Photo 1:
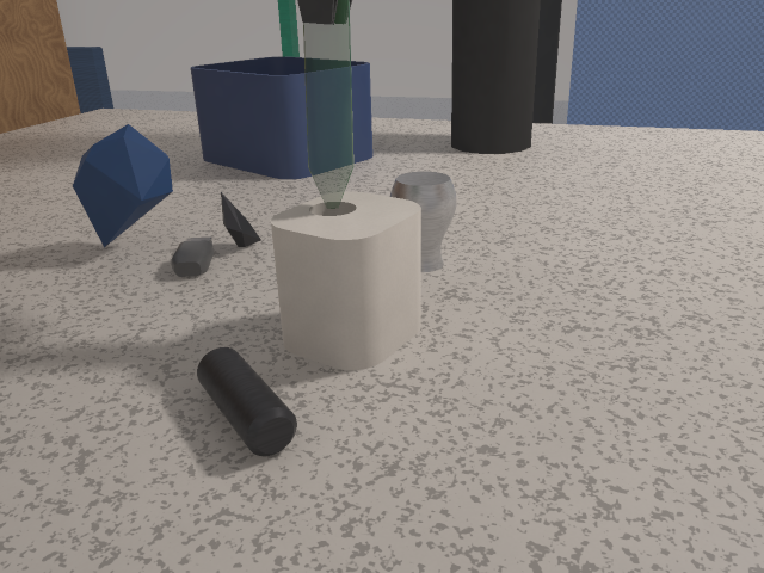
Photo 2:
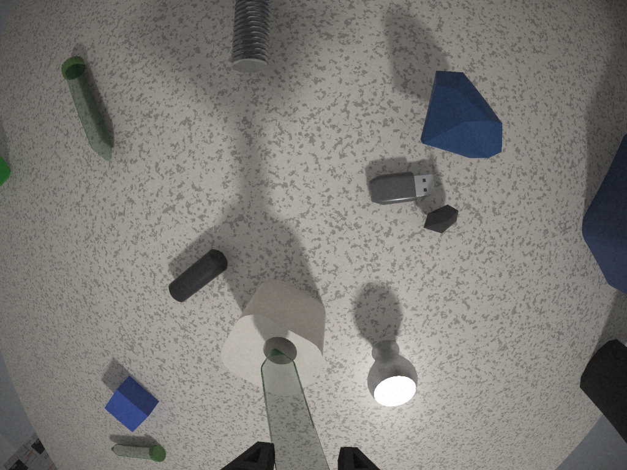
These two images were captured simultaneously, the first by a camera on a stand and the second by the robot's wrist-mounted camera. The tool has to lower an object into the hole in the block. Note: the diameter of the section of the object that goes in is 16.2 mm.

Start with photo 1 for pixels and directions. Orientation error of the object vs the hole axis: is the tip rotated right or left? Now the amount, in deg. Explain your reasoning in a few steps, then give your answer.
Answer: Tip at (332, 208)
50 mm back along its center line: (327, 63)
If it were straight, that would be at (323, 61)
The difference has a component of 4.4 px right
At about 2.98 px/mm, that's 4.4 / 2.98 = 1.5 mm
Its tail end leans asin(1.5 / 50) = 2° that way, so its tip points left
So: 2° left
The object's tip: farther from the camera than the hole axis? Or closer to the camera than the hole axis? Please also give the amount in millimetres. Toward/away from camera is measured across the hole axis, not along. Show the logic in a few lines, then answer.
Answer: Photo 1: tip at (332, 208), hole at (332, 208)
Photo 2: tip at (274, 351), hole at (279, 351)
Let g be the gap along the axis, d the offset away from photo 1's camera, and s the offset to the right in photo 1
s ≈ -0.1 mm
In photo 1 it looks 0.0 mm out along the axis: 0.95 g + 0.3 d = 0.0
In photo 2 it looks -2.2 mm across the axis (right is positive): 0.91 d + 0.42 s = -2.2
Solving: g = 0.7 mm, d = -2.4 mm
So: 2.4 mm closer
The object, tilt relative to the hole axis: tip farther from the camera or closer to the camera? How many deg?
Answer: 17° closer
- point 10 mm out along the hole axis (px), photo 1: (331, 181)
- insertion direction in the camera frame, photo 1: [0.03, 0.91, 0.42]
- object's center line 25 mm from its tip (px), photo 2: (281, 383)
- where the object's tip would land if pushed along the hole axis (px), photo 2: (275, 351)
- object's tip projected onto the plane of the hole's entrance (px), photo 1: (332, 210)
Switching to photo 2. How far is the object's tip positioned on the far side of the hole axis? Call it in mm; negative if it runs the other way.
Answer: 0.9
